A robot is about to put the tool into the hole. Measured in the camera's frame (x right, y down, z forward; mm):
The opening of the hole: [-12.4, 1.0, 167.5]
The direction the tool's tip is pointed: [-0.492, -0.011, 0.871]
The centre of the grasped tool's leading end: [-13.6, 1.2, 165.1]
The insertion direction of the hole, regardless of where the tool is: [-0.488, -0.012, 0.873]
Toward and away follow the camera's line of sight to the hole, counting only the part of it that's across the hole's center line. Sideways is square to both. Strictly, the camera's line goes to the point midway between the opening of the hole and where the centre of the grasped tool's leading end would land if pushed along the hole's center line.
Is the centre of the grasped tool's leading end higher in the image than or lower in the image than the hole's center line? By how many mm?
Lower, 0.2 mm
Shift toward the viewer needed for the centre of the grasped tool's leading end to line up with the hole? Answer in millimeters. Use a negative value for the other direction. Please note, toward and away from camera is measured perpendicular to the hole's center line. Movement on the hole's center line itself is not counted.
-2.3
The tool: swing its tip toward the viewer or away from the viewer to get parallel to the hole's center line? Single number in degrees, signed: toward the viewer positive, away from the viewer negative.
0
